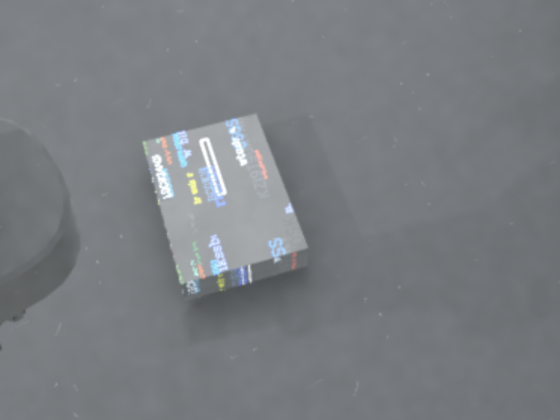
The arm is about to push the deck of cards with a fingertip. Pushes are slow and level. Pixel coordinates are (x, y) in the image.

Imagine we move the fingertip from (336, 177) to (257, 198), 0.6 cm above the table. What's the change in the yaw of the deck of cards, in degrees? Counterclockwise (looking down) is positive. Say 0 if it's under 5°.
0
